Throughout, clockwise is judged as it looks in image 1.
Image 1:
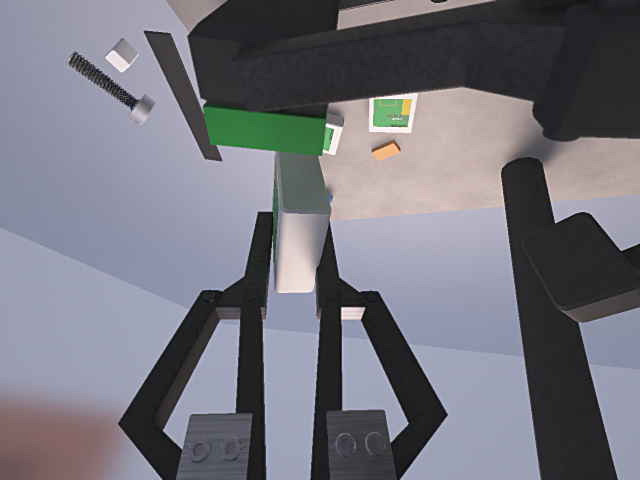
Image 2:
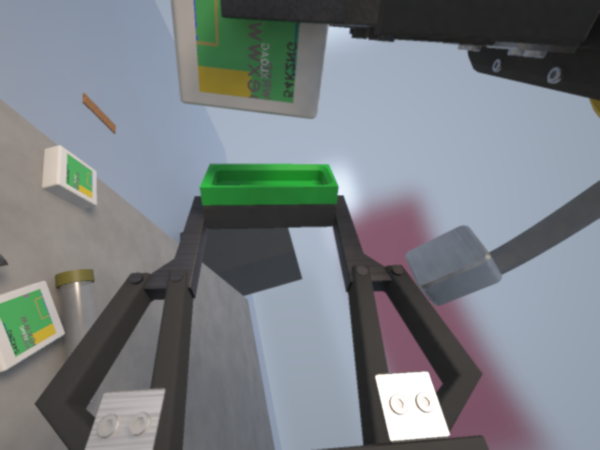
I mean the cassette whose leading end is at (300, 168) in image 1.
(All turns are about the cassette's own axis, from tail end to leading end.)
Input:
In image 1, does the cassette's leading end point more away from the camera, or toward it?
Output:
toward
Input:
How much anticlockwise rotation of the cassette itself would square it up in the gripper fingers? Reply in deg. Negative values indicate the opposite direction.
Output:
-5
